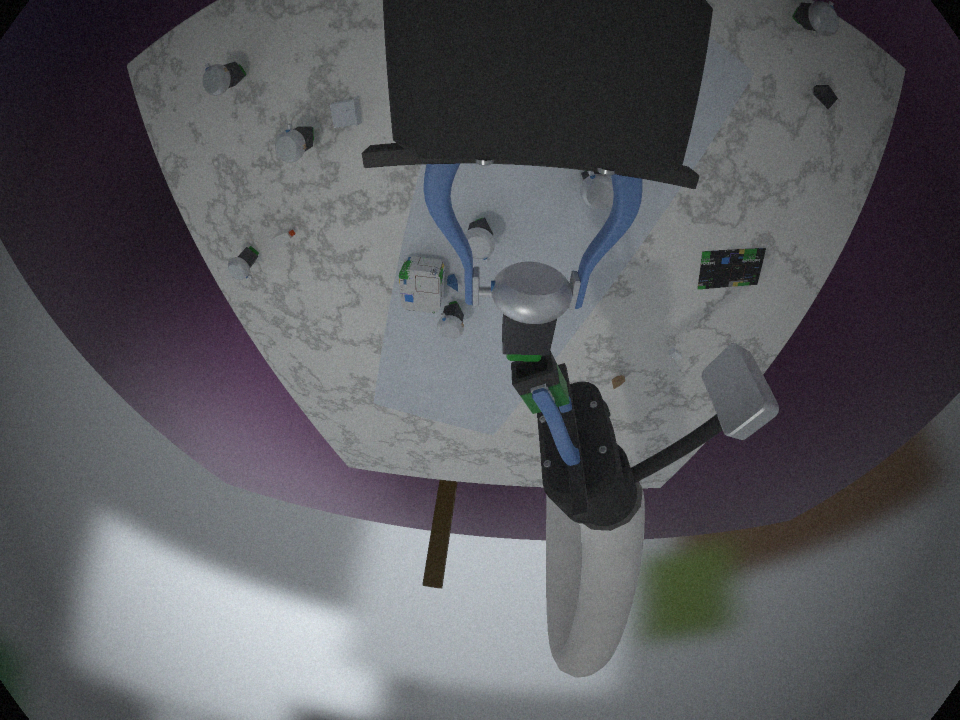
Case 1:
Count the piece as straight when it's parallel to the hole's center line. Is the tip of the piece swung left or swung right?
It's swung left.
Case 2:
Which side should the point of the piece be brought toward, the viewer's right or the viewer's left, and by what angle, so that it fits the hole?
The viewer's right, 25.5°
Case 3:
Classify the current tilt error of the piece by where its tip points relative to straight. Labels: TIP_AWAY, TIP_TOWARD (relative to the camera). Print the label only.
TIP_AWAY
